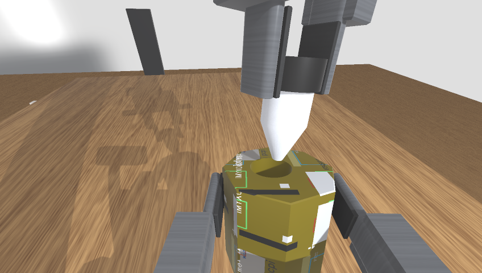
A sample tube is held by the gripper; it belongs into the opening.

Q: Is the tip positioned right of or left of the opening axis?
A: right
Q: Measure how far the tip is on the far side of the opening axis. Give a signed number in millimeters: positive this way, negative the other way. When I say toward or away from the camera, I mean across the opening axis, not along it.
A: -4.1
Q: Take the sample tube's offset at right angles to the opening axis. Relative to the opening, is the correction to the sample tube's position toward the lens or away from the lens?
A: Away from the lens
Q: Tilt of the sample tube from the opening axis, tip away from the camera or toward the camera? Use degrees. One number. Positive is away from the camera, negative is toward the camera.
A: +4
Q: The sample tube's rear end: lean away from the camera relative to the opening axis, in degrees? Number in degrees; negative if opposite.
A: -4
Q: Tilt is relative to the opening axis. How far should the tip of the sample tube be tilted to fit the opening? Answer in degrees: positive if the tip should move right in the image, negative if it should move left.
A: +5°
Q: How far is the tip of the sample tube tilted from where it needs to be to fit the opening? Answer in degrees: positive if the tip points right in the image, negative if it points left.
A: -5°
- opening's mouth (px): [270, 166]
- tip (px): [277, 158]
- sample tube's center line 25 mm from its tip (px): [283, 117]
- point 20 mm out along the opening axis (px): [272, 136]
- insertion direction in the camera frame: [0.01, 0.95, 0.31]
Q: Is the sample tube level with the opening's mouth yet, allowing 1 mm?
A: no
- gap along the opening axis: 8.1 mm
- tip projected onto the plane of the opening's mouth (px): [276, 170]
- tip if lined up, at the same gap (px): [271, 155]
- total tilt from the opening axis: 6°
